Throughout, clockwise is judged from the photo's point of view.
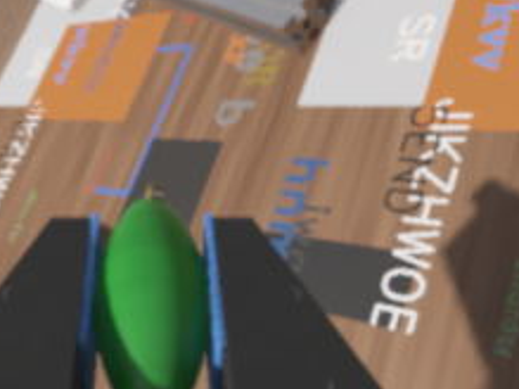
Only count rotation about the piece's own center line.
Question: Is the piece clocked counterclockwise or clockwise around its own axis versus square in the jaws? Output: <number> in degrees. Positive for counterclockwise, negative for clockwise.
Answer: -18
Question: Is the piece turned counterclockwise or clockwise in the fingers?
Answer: Clockwise
